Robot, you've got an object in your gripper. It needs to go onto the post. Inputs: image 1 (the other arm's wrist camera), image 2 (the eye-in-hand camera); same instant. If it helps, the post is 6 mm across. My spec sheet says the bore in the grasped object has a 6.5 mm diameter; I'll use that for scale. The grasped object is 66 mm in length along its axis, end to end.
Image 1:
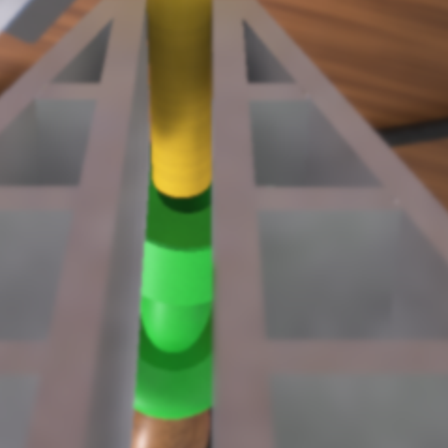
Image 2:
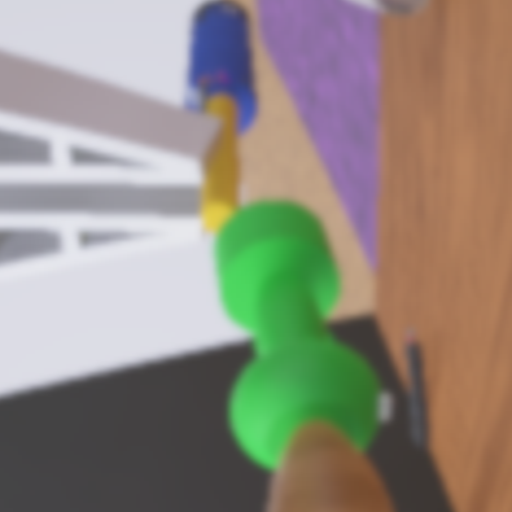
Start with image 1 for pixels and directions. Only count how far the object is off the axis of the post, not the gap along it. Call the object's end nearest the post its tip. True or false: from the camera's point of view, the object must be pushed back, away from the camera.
False
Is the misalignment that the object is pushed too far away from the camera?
Yes
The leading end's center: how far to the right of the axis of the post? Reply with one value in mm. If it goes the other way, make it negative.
0
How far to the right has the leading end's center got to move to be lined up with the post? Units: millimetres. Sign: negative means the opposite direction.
0
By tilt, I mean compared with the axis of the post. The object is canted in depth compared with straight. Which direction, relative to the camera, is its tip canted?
Toward the camera
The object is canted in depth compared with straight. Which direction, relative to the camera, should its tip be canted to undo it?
Away from the camera
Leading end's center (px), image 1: (186, 190)
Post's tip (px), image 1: (182, 180)
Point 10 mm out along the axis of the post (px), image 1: (183, 247)
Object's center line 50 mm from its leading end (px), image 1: (164, 419)
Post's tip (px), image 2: (221, 220)
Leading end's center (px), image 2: (270, 246)
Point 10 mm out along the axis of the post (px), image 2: (221, 254)
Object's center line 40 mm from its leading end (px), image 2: (316, 450)
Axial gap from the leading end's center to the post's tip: 8 mm
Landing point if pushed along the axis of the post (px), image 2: (268, 219)
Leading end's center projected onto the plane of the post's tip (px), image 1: (185, 135)
